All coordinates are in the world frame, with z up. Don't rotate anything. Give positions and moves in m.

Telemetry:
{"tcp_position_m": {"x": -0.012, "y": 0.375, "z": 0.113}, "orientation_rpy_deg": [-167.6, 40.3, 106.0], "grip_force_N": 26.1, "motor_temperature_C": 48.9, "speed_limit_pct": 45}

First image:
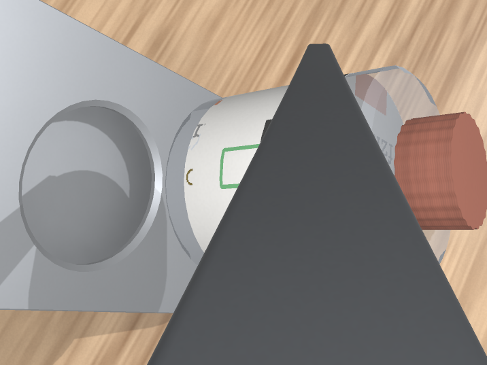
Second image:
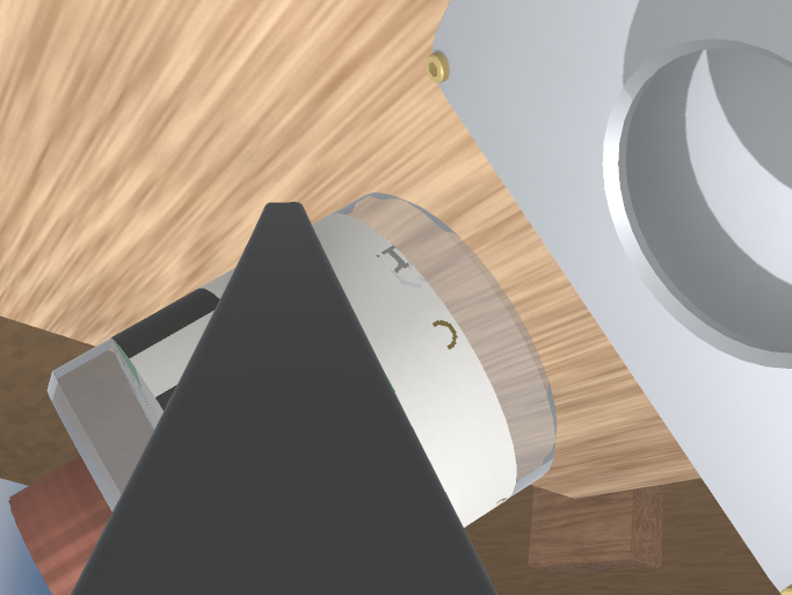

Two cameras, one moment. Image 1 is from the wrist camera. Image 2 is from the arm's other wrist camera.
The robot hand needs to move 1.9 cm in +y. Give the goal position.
{"x": -0.012, "y": 0.394, "z": 0.113}
